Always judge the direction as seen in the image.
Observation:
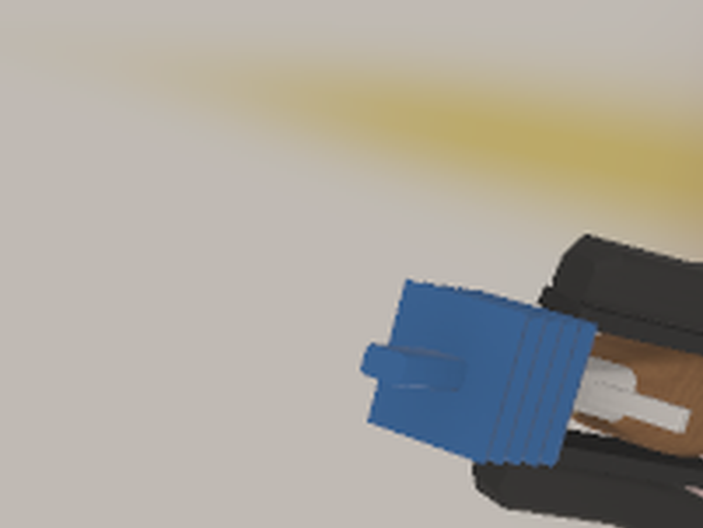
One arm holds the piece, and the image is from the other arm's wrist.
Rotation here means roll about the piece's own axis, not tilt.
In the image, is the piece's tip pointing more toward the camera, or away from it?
Toward
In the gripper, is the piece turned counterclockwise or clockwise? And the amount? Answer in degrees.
8° counterclockwise
